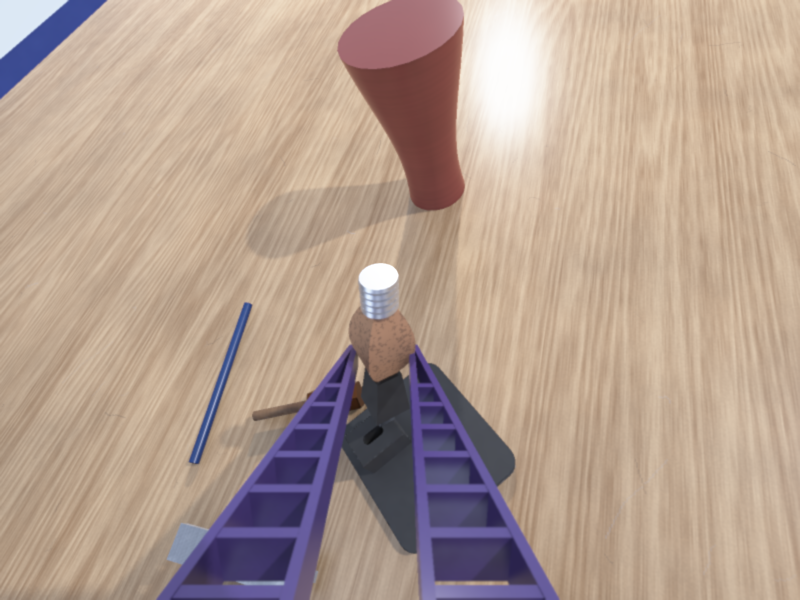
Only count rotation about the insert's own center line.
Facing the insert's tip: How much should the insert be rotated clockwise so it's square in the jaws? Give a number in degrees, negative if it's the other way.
-29.6
